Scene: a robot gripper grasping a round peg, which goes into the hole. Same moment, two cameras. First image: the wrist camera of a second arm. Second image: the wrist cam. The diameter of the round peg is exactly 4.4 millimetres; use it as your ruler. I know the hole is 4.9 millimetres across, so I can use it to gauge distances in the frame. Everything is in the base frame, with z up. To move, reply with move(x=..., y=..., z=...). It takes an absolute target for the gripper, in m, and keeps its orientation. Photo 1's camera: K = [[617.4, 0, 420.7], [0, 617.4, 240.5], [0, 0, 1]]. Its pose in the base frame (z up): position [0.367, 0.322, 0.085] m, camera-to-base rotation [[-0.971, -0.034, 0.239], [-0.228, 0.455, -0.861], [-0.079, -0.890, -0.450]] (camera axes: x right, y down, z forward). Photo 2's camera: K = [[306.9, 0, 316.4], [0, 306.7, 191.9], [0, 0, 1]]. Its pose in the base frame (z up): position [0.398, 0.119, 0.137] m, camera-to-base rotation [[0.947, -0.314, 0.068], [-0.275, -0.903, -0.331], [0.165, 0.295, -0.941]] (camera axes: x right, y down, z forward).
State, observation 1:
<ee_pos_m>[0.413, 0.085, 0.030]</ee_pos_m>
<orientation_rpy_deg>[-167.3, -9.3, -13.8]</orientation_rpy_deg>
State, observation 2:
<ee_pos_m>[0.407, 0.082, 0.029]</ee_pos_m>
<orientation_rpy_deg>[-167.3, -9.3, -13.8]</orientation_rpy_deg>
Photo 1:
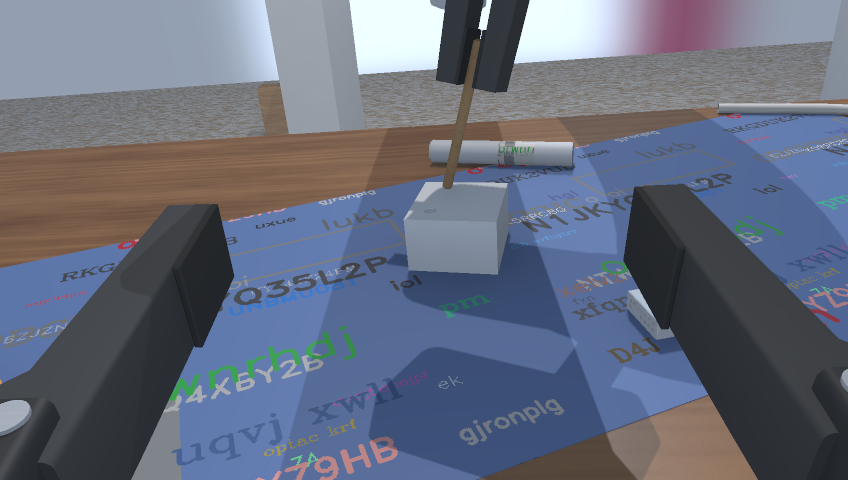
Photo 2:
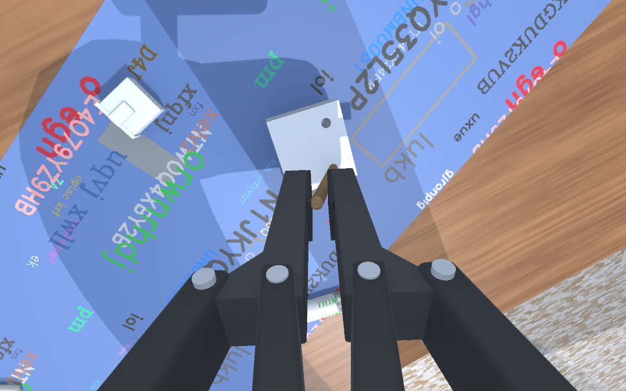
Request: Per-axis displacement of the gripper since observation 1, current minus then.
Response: [-0.006, -0.003, -0.001]
